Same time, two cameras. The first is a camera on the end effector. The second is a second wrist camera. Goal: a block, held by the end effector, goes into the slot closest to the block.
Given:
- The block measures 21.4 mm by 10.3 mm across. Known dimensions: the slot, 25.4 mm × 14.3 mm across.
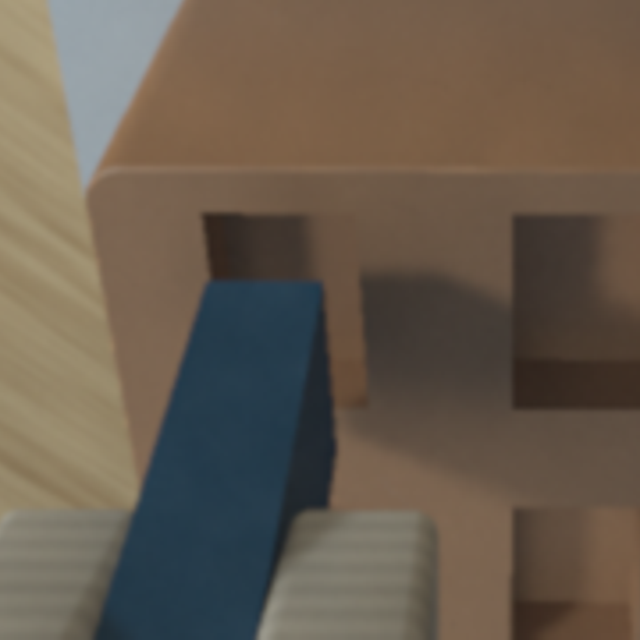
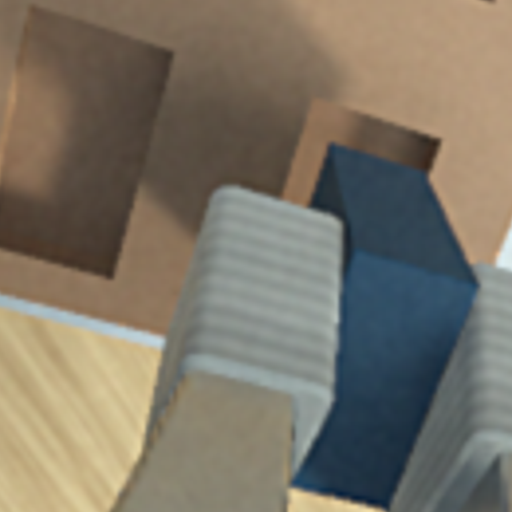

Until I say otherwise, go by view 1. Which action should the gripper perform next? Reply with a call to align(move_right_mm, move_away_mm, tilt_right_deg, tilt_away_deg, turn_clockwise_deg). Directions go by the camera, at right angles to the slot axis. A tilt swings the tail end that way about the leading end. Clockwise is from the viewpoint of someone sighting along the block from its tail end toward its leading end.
align(0.1, 0.4, -1, 0, 0)
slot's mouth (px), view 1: (288, 315)
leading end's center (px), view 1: (275, 367)
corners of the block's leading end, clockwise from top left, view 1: (206, 278), (323, 278), (338, 448), (229, 448)
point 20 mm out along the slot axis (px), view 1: (240, 522)
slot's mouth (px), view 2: (340, 229)
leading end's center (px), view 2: (344, 253)
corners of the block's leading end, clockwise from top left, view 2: (329, 140), (426, 171), (357, 356), (266, 330)
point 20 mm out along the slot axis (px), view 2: (357, 299)
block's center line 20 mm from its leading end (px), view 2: (360, 329)
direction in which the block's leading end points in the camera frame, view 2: [-0.11, -0.45, 0.89]
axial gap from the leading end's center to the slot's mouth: 6.1 mm
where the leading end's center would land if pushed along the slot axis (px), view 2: (339, 233)
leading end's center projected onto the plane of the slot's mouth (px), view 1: (287, 311)
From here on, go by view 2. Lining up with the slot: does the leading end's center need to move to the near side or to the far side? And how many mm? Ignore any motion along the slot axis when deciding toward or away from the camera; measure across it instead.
0.4 mm to the near side
